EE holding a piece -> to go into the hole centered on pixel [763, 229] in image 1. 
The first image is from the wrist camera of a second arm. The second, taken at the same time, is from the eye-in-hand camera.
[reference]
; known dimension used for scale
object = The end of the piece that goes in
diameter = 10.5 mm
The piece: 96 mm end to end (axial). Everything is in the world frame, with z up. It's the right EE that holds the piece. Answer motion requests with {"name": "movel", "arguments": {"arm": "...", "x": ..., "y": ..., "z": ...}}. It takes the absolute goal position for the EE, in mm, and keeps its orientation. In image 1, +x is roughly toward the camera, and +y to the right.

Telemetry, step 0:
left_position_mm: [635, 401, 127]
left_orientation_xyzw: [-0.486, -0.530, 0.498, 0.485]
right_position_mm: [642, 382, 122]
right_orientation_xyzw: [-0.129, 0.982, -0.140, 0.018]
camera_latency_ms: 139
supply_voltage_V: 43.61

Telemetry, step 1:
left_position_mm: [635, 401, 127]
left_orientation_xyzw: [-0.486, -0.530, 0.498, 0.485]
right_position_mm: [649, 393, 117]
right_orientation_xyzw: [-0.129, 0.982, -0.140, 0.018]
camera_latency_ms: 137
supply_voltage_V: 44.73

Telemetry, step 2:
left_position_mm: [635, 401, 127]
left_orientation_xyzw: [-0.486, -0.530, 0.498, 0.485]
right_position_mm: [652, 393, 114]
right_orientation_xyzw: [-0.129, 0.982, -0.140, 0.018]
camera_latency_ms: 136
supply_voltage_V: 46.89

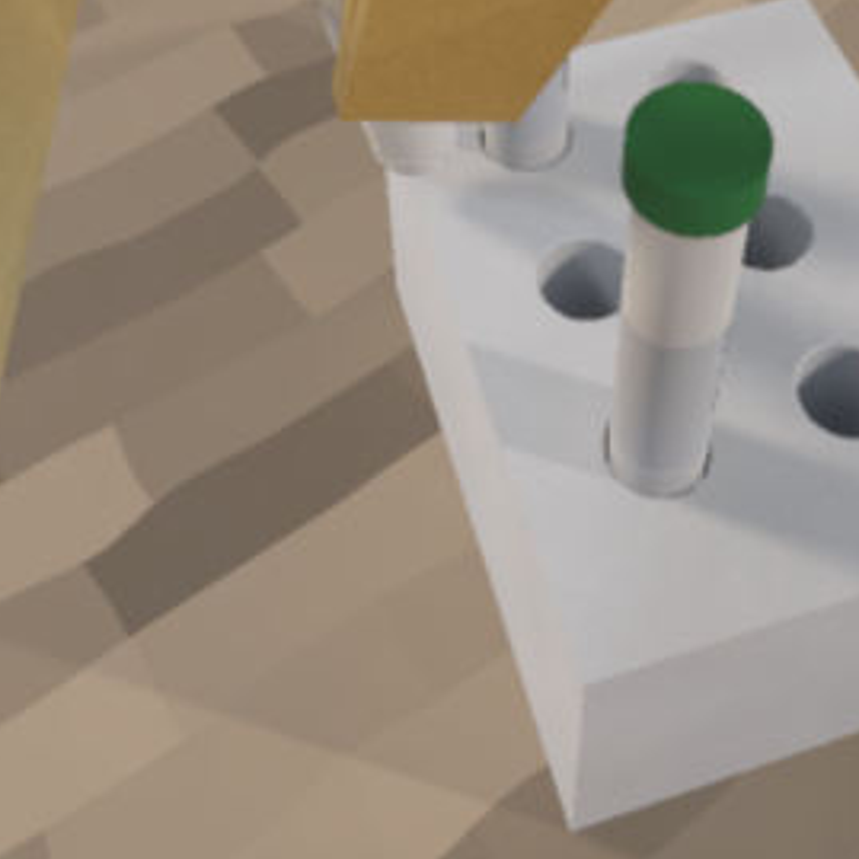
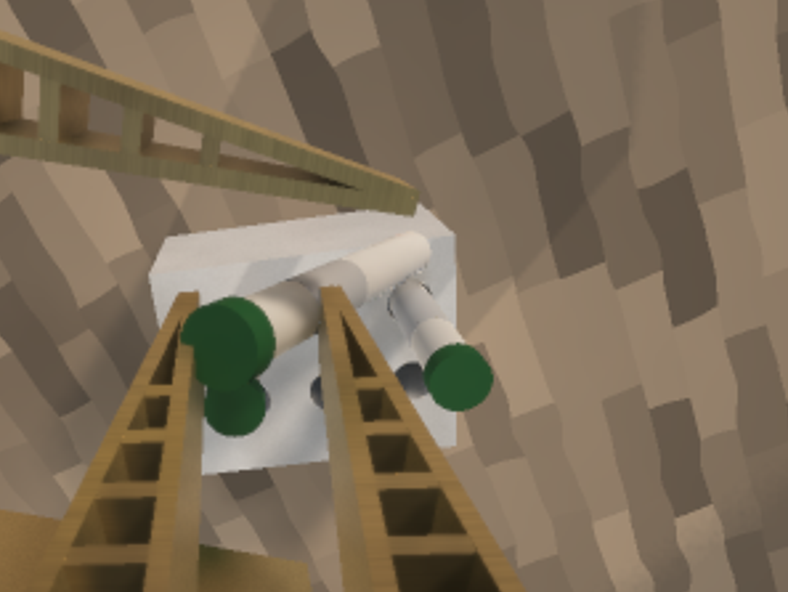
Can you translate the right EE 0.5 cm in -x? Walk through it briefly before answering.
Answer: Now at [652, 393, 114]
Move by [-5, 0, 0]
x: 652 - 5 = 647
y: 393 + 0 = 393
z: 114 + 0 = 114
=> {"name": "movel", "arguments": {"arm": "right", "x": 647, "y": 393, "z": 114}}
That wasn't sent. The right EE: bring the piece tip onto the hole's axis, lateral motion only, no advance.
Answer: {"name": "movel", "arguments": {"arm": "right", "x": 660, "y": 436, "z": 114}}
